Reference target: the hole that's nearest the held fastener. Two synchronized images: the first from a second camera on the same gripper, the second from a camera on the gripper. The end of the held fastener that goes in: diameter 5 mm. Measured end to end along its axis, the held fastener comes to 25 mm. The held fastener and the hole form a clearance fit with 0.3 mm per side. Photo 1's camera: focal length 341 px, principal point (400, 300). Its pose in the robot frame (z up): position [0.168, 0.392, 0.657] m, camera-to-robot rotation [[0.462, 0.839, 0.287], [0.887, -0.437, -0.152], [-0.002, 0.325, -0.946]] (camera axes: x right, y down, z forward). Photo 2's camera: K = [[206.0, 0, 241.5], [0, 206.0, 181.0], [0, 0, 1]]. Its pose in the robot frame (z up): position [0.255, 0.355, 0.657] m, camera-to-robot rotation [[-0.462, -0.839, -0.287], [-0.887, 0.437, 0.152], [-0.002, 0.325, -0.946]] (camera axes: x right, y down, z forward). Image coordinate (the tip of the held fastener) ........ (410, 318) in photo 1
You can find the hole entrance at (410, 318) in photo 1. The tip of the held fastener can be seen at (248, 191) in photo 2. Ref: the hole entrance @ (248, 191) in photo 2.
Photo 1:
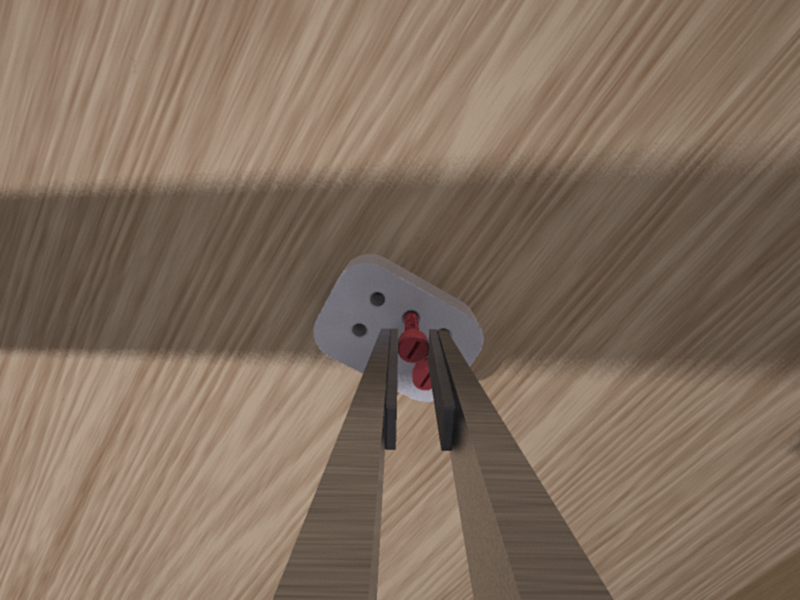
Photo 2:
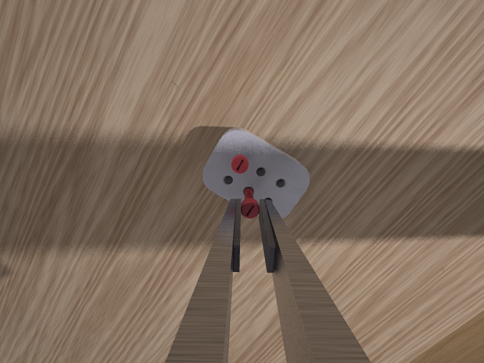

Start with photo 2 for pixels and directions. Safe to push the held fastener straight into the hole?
Yes. It's lined up and straight, so slide it straight in.
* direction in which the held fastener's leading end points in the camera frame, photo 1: [0.00, -0.32, 0.95]
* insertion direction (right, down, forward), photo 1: [0.00, -0.32, 0.95]
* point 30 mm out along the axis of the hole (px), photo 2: (250, 215)
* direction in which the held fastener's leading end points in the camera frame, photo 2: [0.00, -0.32, 0.95]
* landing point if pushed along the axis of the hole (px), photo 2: (248, 191)
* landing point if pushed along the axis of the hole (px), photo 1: (410, 318)
